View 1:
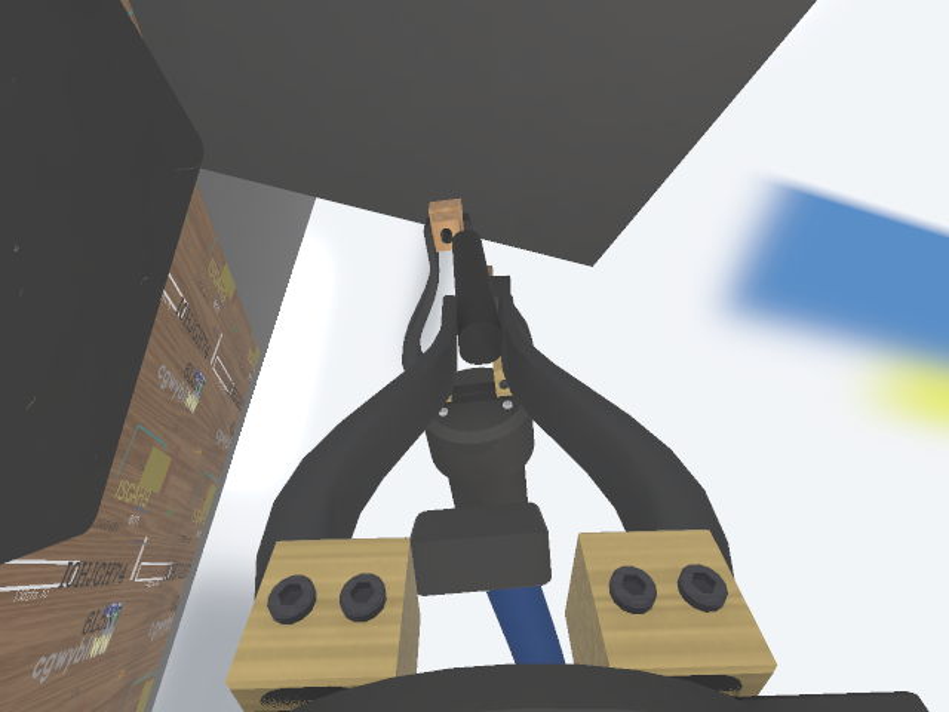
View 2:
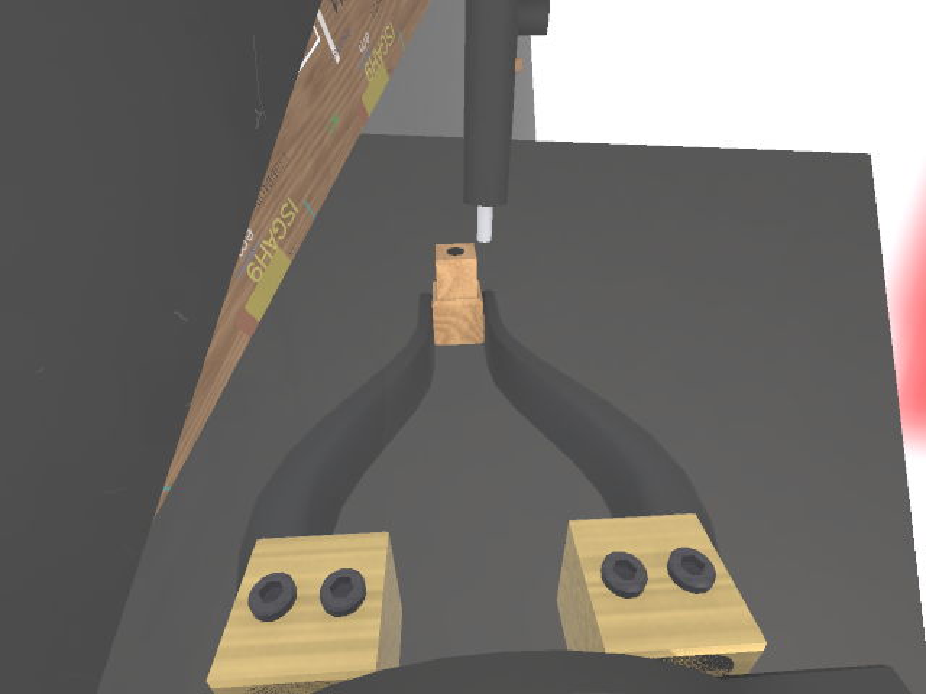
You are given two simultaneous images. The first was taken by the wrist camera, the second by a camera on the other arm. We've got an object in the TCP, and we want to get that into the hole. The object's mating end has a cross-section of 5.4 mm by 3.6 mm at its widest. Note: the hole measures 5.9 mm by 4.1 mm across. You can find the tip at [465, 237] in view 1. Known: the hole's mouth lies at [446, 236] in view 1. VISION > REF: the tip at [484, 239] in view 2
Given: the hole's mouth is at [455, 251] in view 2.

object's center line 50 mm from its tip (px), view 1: [473, 291]
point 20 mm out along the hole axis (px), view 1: [445, 255]
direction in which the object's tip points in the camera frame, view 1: [-0.06, -0.53, 0.84]
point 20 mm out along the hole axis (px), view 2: [452, 169]
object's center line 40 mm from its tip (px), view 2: [490, 54]
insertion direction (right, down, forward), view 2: [0.03, 0.86, 0.51]
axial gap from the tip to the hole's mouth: 3 mm
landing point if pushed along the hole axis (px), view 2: [484, 250]
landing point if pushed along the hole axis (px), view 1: [465, 234]

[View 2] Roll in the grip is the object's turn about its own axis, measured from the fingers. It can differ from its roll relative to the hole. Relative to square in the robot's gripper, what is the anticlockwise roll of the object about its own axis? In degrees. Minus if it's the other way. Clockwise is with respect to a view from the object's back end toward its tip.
0

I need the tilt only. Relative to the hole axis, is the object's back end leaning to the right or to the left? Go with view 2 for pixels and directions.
right

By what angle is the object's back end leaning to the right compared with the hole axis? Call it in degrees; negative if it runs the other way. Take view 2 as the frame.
2

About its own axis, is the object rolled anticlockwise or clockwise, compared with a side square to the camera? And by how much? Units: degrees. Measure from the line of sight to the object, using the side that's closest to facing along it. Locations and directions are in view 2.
Unclear from this view: somewhere between 9 deg clockwise and 23 deg anticlockwise. I'd look again from closer, or from another side.
